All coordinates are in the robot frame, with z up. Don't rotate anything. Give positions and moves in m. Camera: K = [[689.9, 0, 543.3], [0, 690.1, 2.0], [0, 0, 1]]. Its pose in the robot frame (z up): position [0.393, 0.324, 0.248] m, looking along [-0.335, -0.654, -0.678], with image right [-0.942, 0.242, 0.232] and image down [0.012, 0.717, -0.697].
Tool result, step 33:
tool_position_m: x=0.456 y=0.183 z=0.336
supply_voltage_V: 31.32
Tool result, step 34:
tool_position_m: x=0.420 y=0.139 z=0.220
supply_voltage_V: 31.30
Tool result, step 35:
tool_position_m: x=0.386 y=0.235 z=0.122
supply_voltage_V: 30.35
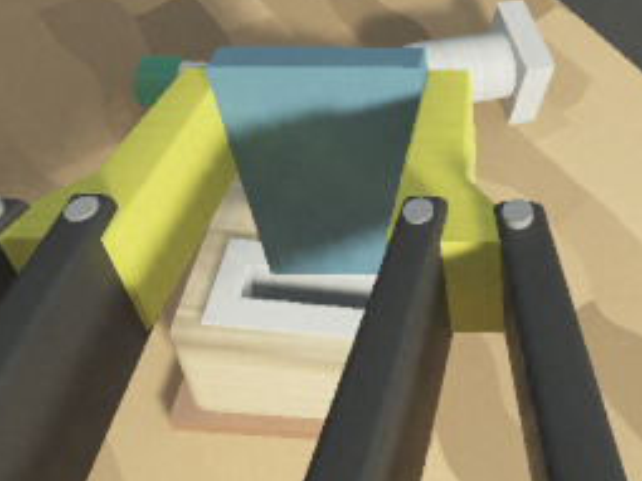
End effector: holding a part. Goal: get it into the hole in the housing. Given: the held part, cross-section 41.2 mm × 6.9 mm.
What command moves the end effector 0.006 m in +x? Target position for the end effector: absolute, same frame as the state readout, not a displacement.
x=0.392 y=0.235 z=0.122
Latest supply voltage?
30.35 V
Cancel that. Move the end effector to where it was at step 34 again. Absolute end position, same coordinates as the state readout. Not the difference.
x=0.420 y=0.139 z=0.220
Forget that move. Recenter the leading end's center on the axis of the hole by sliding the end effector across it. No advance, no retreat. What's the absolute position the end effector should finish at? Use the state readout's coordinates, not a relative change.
x=0.393 y=0.231 z=0.122
